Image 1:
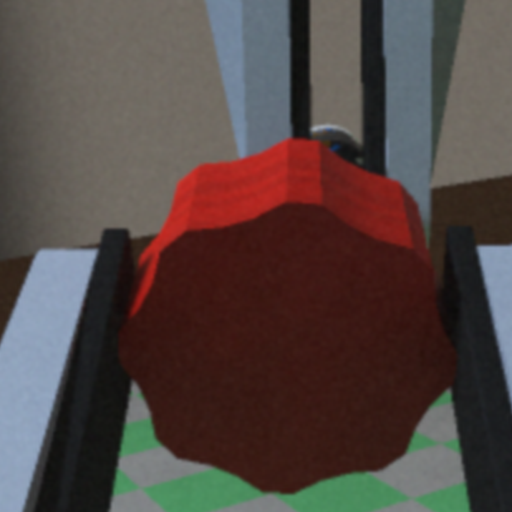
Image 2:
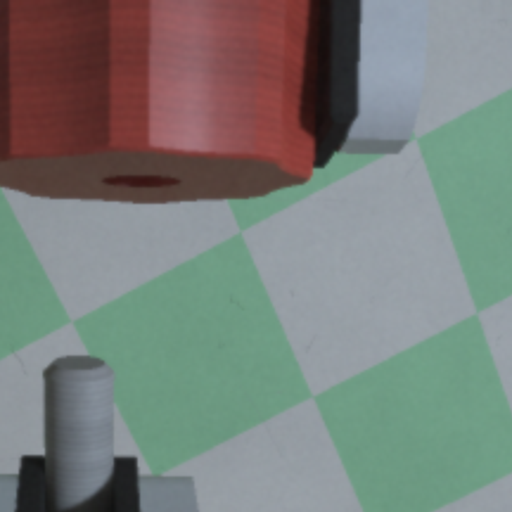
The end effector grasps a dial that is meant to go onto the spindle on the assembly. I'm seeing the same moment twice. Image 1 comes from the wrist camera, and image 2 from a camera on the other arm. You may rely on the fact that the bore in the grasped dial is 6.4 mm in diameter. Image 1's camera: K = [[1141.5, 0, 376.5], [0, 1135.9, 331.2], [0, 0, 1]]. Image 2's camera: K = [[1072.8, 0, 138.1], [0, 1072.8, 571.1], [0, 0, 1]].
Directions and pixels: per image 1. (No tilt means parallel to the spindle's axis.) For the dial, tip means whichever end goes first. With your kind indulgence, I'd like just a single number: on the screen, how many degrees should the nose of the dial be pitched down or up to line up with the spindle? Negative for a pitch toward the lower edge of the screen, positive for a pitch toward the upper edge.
-15°
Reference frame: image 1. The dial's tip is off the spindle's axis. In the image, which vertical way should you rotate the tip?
Down
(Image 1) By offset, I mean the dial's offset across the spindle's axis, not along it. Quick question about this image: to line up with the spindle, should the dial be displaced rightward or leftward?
It should be displaced rightward.
